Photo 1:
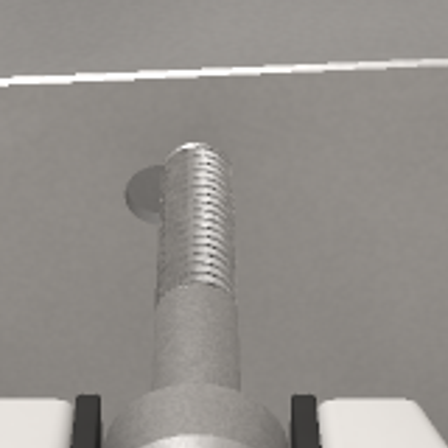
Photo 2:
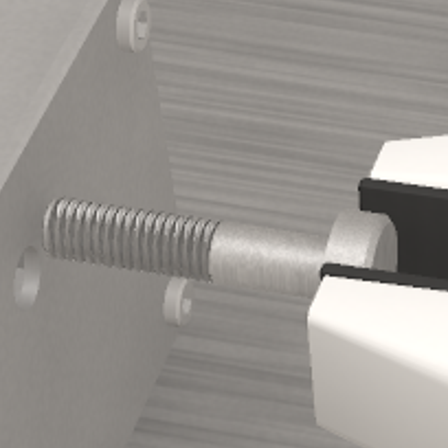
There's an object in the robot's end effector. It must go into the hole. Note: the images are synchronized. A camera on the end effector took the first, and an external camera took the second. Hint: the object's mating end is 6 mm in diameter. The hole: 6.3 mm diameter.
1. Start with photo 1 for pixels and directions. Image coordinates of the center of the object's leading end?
(196, 169)
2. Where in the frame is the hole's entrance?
(161, 195)
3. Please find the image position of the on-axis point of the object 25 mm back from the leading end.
(196, 415)
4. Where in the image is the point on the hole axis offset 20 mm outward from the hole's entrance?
(153, 377)
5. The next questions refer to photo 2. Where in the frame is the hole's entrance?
(27, 279)
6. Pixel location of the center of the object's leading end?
(53, 226)
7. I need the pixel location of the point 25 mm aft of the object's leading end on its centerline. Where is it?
(308, 266)
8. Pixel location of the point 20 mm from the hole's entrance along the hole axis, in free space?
(229, 309)
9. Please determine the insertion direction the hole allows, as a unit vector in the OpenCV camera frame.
[-0.97, -0.16, 0.16]
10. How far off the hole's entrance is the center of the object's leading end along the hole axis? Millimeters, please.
2 mm
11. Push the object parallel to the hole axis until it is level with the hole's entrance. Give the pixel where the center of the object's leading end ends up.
(32, 223)
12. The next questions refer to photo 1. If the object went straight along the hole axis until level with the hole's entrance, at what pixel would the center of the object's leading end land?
(196, 154)
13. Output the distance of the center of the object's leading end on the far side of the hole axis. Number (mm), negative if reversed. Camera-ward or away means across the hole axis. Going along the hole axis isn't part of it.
-4
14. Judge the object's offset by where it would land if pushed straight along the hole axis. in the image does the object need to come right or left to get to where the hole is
left
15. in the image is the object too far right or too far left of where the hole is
too far right
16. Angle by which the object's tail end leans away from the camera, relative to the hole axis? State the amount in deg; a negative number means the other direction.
0
